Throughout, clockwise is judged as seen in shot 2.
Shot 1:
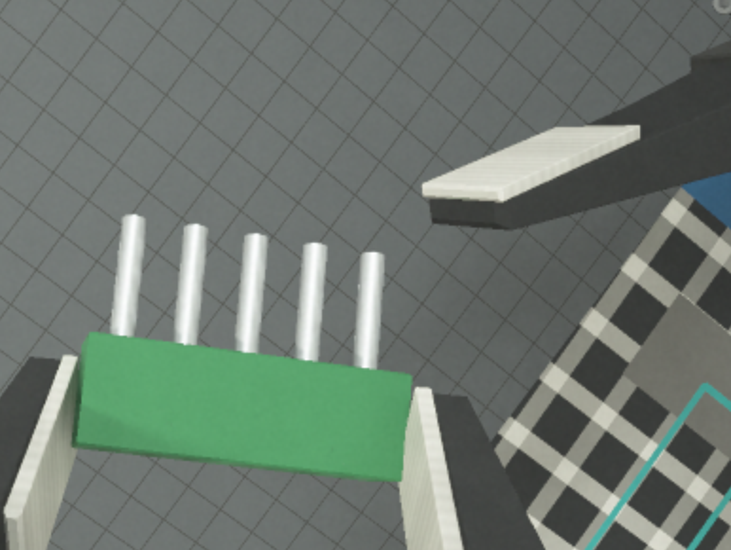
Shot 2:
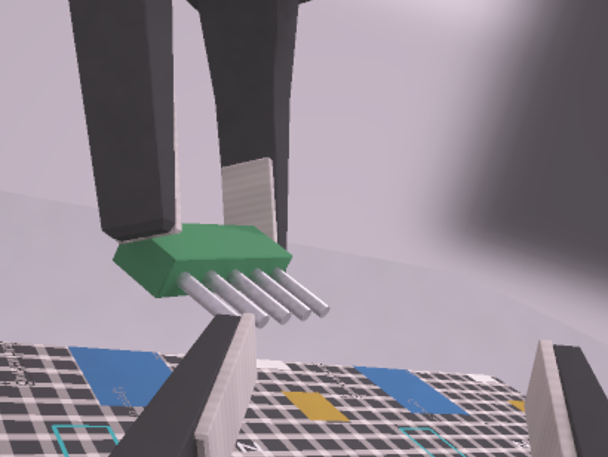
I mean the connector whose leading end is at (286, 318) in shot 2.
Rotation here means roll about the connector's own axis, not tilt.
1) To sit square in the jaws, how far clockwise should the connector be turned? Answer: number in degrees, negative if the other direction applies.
15
